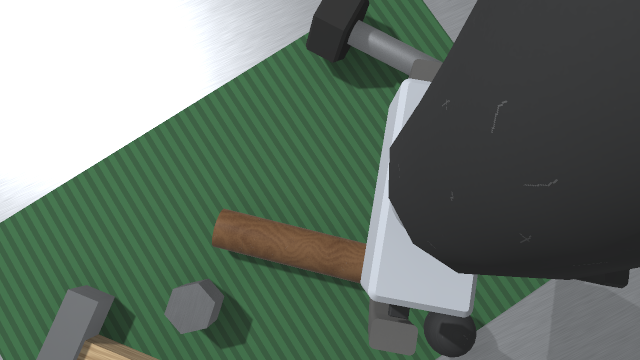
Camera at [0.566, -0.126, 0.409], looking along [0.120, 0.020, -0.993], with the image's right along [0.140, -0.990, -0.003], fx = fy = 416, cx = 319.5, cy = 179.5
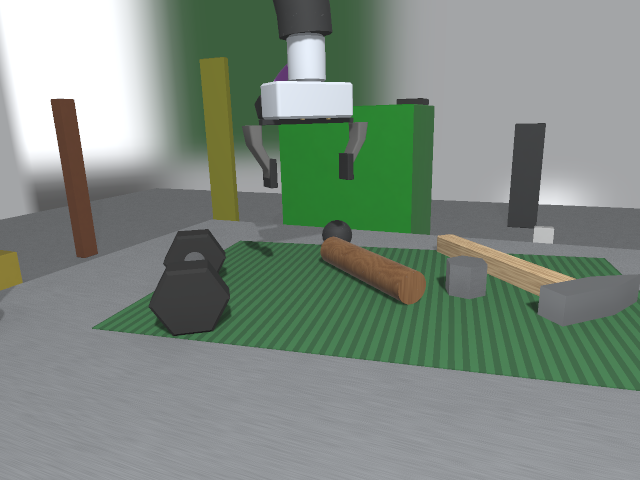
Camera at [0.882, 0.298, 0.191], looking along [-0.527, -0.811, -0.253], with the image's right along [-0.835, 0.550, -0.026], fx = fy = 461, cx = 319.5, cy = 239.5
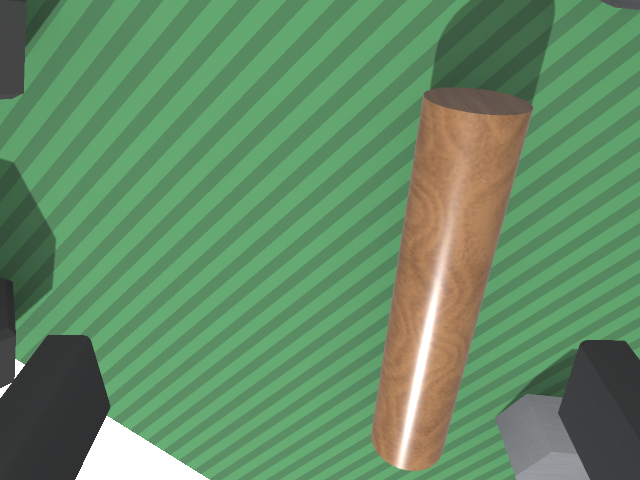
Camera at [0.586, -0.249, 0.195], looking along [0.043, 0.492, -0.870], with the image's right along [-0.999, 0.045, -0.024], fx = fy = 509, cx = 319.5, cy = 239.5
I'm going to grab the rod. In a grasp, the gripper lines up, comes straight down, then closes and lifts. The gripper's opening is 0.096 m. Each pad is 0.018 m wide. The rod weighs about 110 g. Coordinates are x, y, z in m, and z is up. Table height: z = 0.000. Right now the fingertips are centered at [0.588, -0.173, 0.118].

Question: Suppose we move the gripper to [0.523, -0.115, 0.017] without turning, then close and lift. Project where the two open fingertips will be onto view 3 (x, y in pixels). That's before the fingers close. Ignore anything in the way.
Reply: [378, 302] and [604, 303]

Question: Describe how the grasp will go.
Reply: It's held firmly, and lifts cleanly.
